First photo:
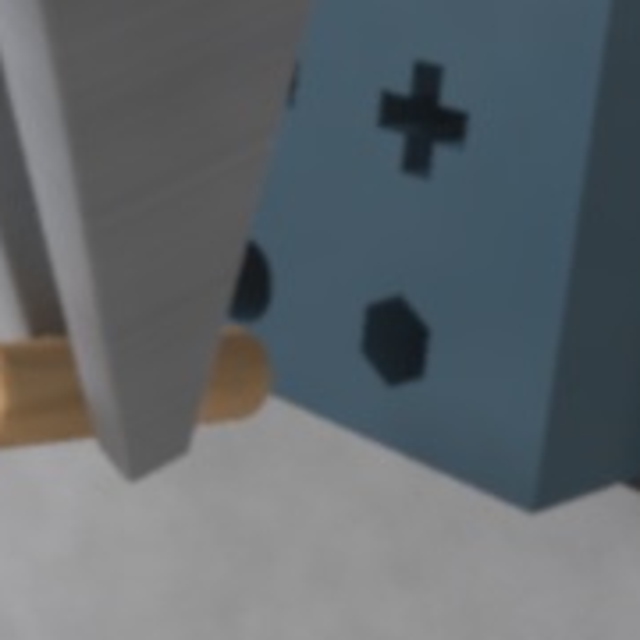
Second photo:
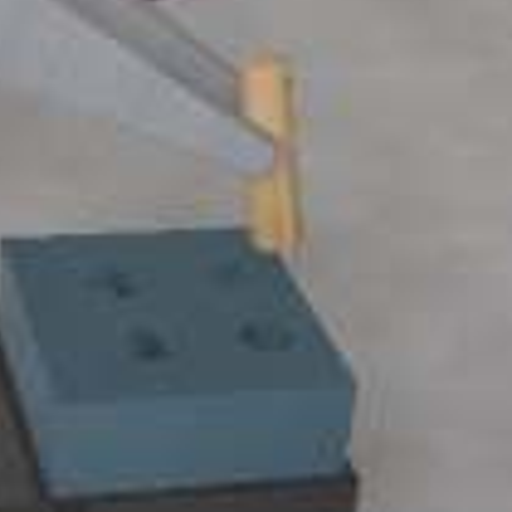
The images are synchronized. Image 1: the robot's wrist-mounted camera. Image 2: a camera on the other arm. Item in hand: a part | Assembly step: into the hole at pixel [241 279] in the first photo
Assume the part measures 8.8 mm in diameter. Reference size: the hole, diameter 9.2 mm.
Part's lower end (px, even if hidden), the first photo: (238, 373)
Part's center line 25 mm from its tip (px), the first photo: (49, 390)
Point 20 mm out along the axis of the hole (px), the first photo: (86, 308)
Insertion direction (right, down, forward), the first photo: [0.74, -0.14, 0.65]
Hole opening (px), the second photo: (268, 337)
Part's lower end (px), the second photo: (277, 244)
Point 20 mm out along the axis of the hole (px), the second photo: (282, 233)
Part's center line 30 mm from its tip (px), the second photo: (265, 79)
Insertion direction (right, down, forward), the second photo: [-0.06, 0.89, 0.44]
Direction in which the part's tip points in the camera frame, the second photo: [0.12, 0.92, 0.37]
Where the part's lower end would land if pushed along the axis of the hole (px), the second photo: (270, 300)
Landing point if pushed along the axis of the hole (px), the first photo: (321, 354)
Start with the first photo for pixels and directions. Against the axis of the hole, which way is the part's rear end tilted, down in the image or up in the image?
Up
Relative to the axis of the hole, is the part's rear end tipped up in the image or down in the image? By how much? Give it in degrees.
Up, 5 degrees
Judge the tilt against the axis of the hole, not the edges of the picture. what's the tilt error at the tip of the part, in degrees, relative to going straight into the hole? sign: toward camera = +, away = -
-10°
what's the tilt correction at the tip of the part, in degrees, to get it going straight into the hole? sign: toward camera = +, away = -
+10°
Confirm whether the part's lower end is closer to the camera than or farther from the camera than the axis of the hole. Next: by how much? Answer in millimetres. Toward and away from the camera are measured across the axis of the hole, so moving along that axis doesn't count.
Closer, 9 mm
